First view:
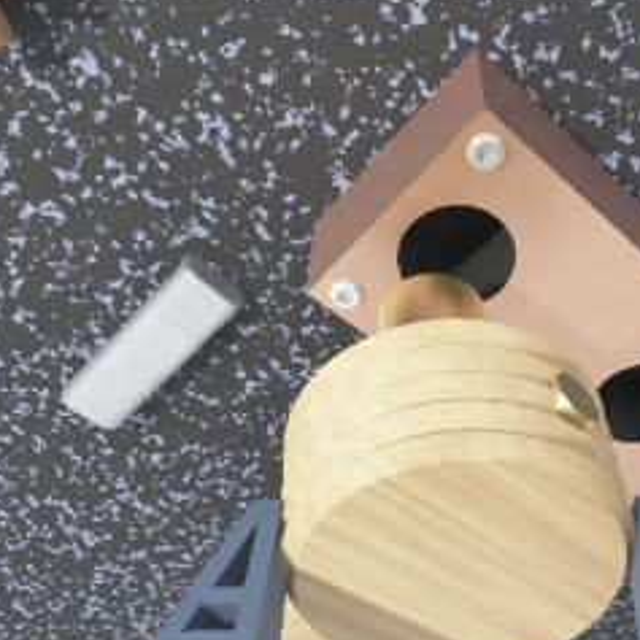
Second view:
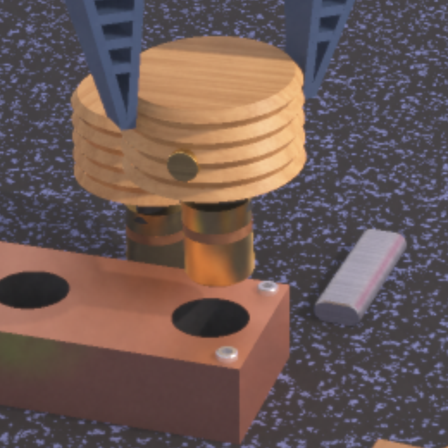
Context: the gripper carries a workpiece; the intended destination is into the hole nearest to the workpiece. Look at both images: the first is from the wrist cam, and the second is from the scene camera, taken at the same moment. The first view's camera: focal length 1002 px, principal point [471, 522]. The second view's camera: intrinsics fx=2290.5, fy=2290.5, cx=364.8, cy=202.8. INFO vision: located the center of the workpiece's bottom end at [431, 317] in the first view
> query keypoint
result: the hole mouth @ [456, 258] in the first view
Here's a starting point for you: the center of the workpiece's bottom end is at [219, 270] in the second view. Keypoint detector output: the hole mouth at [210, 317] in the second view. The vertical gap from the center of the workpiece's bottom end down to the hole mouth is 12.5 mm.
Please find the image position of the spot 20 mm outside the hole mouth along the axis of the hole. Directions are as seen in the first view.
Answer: [461, 319]
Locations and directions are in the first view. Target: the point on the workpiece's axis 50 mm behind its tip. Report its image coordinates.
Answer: [453, 503]
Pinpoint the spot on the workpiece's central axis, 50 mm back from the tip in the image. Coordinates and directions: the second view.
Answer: [212, 121]
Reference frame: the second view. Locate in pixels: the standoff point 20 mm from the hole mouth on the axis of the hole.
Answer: [210, 259]
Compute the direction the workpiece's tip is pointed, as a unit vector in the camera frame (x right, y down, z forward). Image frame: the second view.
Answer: [0.01, 0.88, 0.48]
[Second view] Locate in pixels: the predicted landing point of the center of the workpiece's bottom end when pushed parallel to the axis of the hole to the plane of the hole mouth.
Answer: [220, 306]
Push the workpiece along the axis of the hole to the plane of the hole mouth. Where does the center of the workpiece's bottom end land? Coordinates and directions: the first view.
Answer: [430, 280]
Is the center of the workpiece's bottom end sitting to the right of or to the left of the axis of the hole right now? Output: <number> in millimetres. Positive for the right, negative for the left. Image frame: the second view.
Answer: 2.9
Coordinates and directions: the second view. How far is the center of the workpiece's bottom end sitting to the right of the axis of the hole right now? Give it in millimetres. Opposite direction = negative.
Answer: 2.9
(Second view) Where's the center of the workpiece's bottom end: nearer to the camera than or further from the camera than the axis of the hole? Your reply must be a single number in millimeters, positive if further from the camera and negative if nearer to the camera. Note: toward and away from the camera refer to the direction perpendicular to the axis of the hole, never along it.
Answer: 6.6
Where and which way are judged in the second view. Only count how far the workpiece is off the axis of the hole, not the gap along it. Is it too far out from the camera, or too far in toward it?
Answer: Too far out from the camera, 6.6 mm.
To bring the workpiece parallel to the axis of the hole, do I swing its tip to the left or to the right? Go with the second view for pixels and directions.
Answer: left
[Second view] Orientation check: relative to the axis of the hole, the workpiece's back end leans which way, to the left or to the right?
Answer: left
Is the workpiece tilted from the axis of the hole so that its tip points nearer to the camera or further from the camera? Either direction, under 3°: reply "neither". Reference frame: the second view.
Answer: neither
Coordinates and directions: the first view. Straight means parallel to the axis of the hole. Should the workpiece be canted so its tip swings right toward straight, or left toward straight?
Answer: Right
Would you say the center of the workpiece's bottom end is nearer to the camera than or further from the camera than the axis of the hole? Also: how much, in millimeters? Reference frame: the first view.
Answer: further, 4.6 mm
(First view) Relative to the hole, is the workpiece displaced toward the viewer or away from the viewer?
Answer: Away from the viewer
